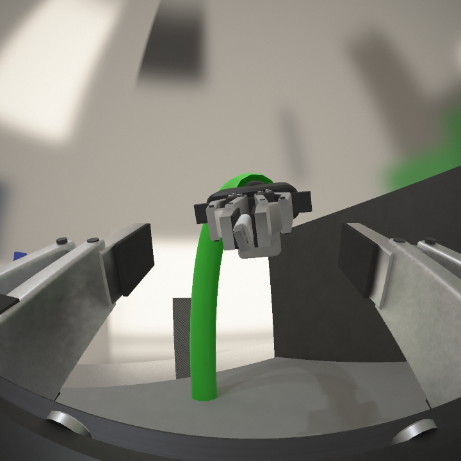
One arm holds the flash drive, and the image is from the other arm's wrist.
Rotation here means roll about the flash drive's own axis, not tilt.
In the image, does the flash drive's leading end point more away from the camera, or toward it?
Toward

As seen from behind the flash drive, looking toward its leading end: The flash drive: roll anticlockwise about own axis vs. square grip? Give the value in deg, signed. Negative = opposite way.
-12

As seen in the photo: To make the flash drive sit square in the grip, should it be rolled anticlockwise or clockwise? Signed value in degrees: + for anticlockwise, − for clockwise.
-12

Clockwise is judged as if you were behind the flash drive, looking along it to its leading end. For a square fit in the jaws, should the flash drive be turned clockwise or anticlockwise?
Anticlockwise
